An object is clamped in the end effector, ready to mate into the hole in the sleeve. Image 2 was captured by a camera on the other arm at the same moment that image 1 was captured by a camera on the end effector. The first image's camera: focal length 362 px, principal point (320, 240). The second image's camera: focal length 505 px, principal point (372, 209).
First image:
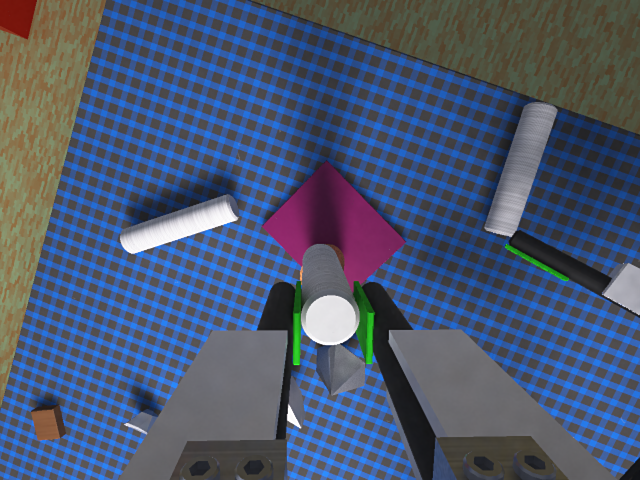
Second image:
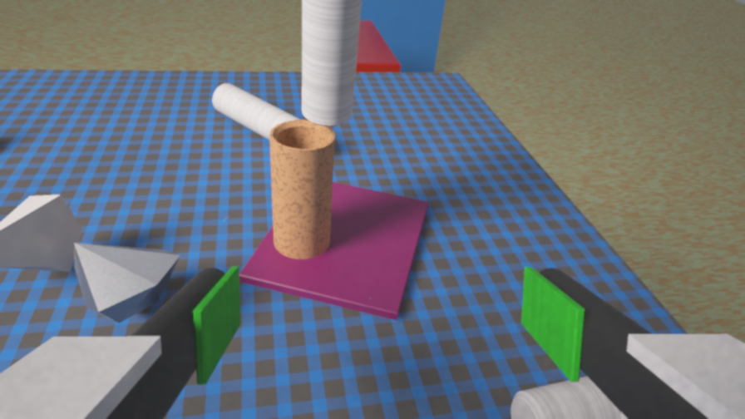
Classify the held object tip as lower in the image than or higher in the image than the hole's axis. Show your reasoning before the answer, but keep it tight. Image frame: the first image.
Tip at (320, 260), hole at (321, 276)
Gap along the axis ≈ 8.2 mm
Pushed straight in, it lands at (321, 258)
Its miss has a component of 17.9 px toward the top of the picture
Scale that way ≈ 1.37 px/mm
Offset = 17.9 / 1.37 = 13.1 mm
=> higher
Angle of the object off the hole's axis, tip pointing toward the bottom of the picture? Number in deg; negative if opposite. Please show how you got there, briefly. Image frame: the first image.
Tip at (320, 260)
50 mm back along its center line: (323, 280)
If it were straight, that would be at (312, 275)
The difference has a component of 5.2 px toward the bottom of the picture
At about 1.76 px/mm, that's 5.2 / 1.76 = 3.0 mm
Its tail end leans asin(3.0 / 50) = 3° that way, so its tip points toward the top of the picture
=> -3
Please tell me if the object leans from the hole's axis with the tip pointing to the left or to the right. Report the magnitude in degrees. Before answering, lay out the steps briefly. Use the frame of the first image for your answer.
Tip at (320, 260)
50 mm back along its center line: (323, 280)
If it were straight, that would be at (312, 275)
The difference has a component of 11.2 px to the right
At about 1.78 px/mm, that's 11.2 / 1.78 = 6.3 mm
Its tail end leans asin(6.3 / 50) = 7° that way, so its tip points to the left
=> left, 7°
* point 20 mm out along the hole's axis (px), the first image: (318, 282)
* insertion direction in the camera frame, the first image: [0.09, -0.11, 0.99]
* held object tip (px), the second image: (327, 114)
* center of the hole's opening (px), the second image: (302, 134)
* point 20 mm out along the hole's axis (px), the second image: (302, 95)
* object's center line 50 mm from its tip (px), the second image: (331, 13)
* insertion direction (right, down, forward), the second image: [-0.09, 0.81, 0.59]
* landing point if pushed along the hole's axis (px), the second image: (326, 129)
